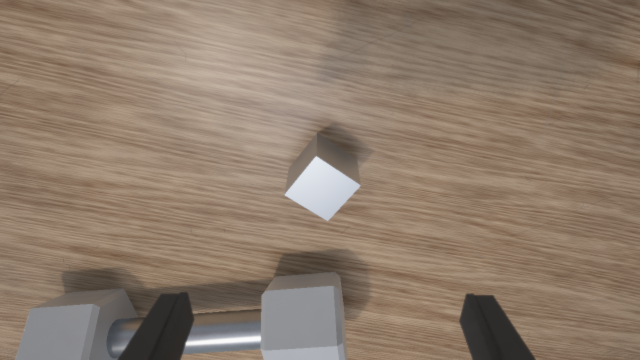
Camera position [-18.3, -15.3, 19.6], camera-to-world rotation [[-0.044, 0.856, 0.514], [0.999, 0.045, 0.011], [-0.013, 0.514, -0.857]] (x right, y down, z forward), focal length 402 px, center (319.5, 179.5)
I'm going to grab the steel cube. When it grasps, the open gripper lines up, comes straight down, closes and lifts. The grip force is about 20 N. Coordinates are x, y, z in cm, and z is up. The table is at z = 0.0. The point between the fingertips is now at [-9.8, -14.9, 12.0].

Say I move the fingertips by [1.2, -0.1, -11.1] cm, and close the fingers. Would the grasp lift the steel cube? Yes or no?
No
